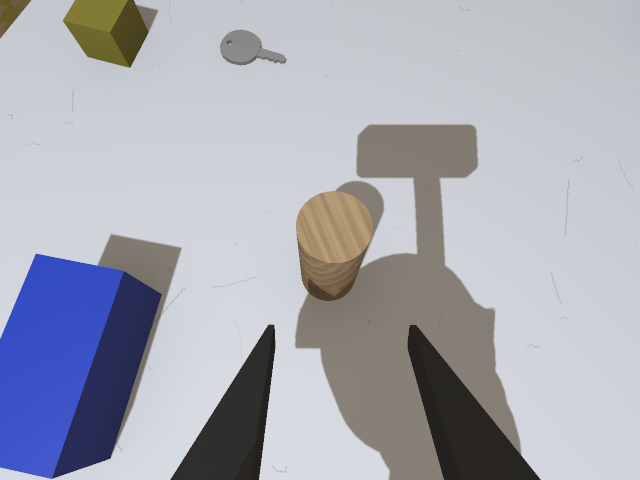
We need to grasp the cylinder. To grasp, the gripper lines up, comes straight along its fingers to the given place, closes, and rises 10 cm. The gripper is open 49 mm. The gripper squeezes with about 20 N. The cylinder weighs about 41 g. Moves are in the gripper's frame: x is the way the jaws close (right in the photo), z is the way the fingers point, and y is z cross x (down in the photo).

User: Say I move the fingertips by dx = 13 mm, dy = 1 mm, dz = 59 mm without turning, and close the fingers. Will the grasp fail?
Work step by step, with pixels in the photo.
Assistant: Open fingertips: (311, 259) and (411, 260)
Their height above the table: 51 mm
Way in: a finger hits the cylinder at (310, 266).
Answer: Yes

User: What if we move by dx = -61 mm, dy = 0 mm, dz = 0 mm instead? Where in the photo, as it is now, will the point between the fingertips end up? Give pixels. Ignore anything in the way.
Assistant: (176, 334)

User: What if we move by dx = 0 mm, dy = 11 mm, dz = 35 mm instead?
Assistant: (336, 306)

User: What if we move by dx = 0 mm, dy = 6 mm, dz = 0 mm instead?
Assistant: (341, 348)

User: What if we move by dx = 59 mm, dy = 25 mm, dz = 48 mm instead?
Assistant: (455, 313)
